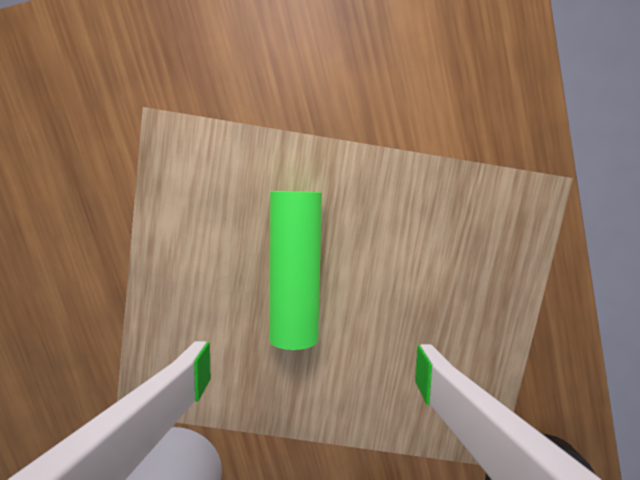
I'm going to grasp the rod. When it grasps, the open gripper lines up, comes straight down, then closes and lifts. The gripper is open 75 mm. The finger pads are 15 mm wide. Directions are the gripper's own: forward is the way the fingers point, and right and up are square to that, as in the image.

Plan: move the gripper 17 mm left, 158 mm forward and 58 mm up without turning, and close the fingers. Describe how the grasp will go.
It's held firmly, and lifts cleanly.

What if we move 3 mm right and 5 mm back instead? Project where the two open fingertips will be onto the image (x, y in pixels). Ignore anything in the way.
(214, 366) and (426, 369)

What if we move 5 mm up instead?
(210, 346) and (416, 349)
